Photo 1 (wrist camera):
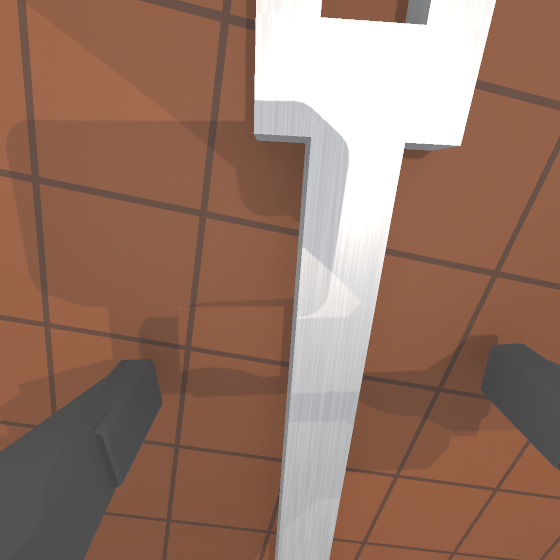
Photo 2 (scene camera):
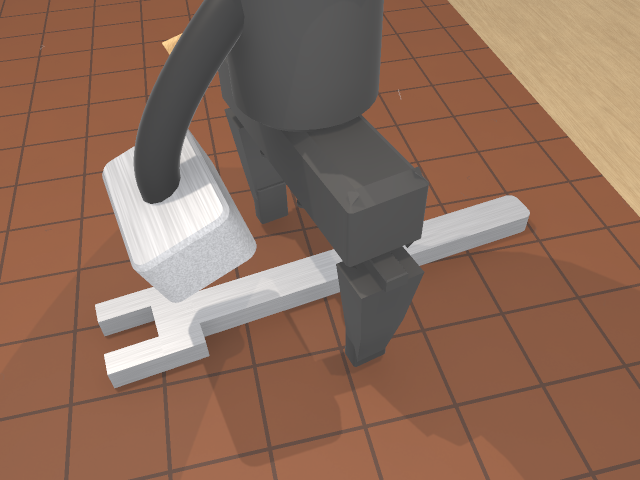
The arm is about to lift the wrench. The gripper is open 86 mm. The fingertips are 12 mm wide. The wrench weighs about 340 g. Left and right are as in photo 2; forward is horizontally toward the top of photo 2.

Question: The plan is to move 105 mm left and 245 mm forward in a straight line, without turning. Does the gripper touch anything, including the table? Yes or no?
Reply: Yes
